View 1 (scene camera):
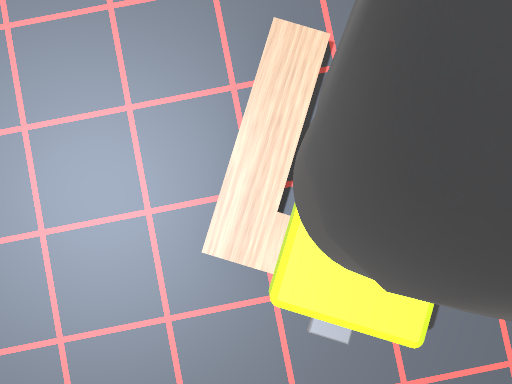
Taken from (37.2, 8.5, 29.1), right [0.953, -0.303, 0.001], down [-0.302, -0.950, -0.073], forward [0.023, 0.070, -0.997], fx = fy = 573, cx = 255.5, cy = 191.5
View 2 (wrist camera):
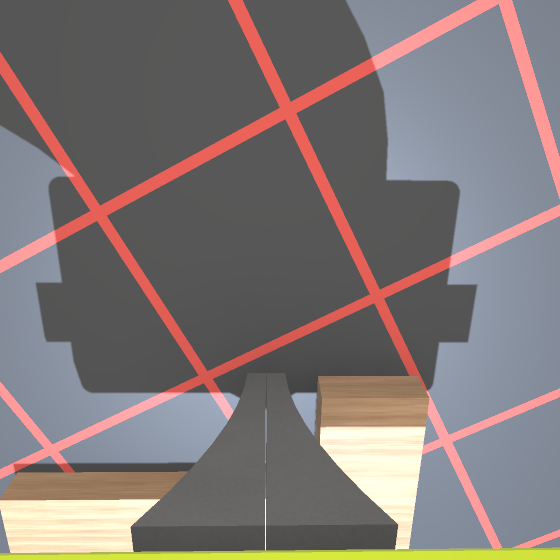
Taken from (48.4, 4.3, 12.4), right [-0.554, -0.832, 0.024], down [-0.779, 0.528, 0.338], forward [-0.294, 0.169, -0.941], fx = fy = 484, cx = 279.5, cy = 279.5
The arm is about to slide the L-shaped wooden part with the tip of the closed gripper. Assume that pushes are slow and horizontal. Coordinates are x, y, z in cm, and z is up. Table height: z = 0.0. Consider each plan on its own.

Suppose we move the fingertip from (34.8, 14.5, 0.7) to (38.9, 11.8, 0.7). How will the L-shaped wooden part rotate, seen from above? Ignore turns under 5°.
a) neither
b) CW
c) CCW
a

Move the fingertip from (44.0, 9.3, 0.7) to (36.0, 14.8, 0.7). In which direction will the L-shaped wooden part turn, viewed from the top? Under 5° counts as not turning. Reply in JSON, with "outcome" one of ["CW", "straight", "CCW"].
{"outcome": "CCW"}

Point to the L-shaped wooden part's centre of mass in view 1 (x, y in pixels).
(274, 166)

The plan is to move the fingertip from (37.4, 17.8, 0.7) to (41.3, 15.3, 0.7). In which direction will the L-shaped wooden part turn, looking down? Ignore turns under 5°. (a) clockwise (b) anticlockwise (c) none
a

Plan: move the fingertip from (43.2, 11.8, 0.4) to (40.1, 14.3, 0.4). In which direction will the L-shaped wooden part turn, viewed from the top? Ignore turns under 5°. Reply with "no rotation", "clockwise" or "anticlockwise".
anticlockwise

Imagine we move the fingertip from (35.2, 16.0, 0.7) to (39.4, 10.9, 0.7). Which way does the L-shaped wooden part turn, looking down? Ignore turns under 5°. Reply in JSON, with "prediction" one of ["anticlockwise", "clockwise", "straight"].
{"prediction": "straight"}

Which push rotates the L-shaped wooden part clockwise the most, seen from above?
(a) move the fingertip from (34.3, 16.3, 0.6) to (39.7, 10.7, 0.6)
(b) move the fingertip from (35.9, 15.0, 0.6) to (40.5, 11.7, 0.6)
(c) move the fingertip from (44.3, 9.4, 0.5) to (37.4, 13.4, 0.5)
(b)

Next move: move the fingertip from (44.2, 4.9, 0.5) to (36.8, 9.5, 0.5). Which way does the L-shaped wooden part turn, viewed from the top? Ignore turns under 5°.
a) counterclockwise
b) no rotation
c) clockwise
c
